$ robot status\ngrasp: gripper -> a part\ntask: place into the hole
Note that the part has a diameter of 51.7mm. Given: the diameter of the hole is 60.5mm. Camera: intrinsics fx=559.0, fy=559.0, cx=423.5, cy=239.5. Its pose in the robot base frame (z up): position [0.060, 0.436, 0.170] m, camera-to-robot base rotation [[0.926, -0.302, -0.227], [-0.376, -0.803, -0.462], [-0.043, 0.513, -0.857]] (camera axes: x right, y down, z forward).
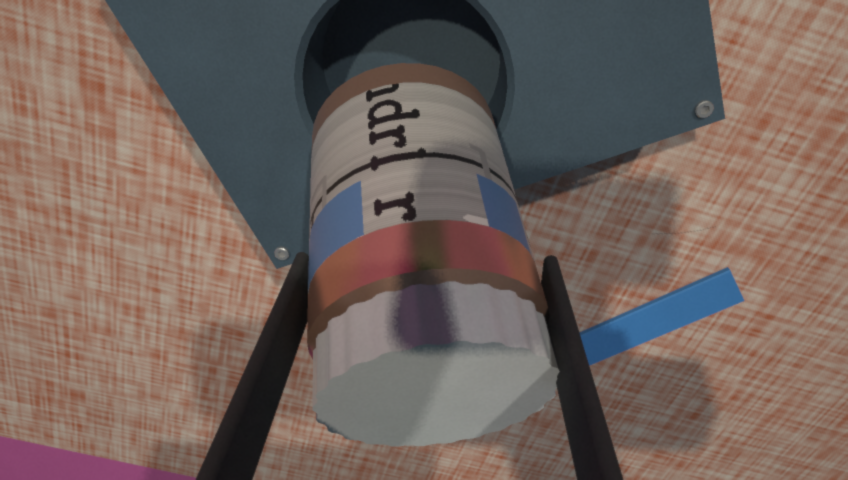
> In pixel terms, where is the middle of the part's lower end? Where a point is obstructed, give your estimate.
[403, 137]
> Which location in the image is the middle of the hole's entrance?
[403, 92]
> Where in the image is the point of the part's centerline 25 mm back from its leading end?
[411, 200]
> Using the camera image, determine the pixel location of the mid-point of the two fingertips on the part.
[425, 278]
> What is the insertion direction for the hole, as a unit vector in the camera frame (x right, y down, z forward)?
[0.04, -0.51, 0.86]
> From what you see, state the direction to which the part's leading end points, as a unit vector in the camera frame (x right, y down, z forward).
[-0.11, -0.77, 0.62]
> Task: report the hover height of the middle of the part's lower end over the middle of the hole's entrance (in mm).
9
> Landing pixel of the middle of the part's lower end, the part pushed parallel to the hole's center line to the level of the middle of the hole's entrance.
[405, 127]
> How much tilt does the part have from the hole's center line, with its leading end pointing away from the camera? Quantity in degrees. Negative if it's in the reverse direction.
-18
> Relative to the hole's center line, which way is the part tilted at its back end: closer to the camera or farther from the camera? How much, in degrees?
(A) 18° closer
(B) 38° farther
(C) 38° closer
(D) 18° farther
D
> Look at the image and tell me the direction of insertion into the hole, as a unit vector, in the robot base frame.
[0.00, 0.00, -1.00]
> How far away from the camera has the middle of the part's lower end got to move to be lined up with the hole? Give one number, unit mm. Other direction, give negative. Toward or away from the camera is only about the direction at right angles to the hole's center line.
-10
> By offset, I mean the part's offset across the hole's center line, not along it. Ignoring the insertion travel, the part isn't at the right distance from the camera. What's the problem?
It's too far from the camera.
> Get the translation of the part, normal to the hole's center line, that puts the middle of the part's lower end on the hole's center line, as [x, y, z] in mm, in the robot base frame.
[3.6, 9.9, 0.0]
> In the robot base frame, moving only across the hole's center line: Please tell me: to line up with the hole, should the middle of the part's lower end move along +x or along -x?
+x
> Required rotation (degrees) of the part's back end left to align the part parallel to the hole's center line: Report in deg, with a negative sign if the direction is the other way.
13
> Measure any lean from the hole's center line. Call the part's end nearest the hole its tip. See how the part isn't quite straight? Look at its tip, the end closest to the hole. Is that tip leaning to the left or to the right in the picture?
Left
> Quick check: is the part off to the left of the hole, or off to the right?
It's off to the right.
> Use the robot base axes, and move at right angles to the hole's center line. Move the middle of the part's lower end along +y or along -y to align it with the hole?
+y
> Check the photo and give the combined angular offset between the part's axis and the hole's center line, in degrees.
22
